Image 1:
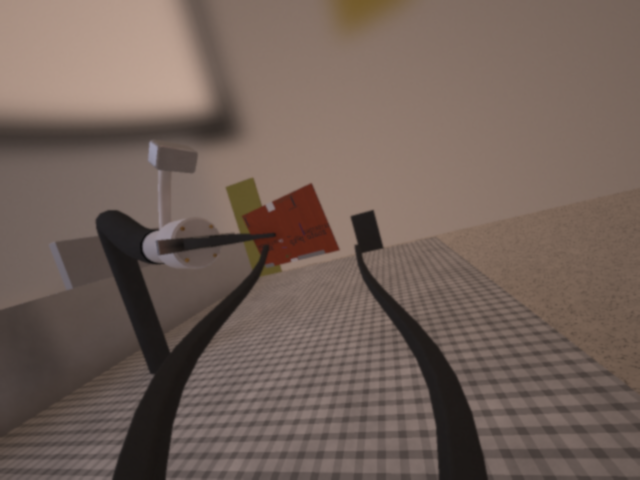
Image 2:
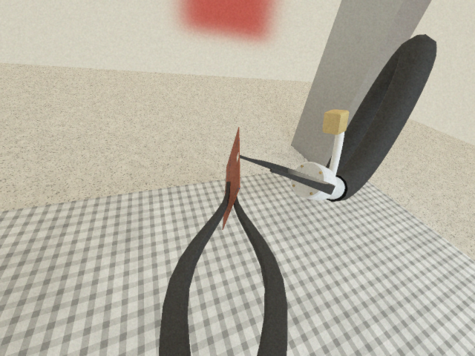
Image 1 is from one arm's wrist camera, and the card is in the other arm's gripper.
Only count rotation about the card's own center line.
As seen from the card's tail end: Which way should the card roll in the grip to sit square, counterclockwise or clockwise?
Counterclockwise
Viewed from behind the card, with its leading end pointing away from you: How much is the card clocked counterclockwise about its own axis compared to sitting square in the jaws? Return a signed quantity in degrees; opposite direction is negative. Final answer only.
-15
